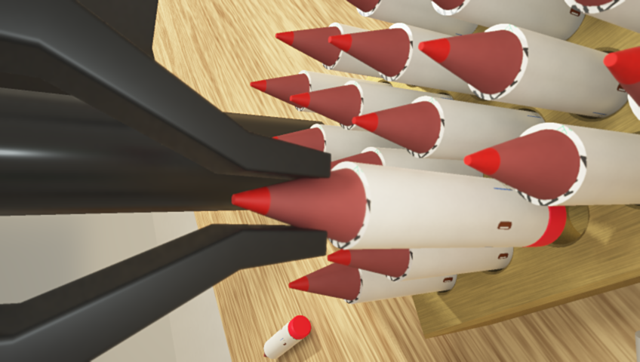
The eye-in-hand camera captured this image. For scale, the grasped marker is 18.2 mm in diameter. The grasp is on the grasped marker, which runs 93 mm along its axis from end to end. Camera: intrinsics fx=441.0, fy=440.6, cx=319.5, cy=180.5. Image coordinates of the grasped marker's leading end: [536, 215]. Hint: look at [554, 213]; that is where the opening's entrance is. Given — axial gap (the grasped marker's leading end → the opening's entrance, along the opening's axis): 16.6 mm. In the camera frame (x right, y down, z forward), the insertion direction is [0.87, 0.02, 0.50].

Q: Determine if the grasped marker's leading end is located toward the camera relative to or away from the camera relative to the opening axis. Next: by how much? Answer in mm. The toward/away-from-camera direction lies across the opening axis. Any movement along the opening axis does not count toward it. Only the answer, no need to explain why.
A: toward, 5 mm
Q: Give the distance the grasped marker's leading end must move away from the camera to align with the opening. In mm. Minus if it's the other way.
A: 5
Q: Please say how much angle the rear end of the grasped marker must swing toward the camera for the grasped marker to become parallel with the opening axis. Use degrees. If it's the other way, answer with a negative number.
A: -2
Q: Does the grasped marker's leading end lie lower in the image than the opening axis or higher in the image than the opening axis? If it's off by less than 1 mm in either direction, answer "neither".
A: neither
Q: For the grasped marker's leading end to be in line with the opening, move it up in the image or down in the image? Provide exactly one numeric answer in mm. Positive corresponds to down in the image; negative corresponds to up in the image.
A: 0
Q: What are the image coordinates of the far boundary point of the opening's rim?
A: [526, 214]
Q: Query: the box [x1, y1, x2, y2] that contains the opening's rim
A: [526, 182, 586, 244]
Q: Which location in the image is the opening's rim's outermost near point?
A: [586, 212]
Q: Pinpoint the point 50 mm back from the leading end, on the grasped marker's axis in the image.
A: [410, 208]
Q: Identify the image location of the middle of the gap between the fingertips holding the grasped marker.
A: [306, 203]
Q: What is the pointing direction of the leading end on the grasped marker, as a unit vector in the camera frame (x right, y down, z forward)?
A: [0.85, 0.07, 0.53]
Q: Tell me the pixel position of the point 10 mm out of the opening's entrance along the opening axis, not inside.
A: [535, 213]
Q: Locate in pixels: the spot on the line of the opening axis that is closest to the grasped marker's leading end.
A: [521, 214]
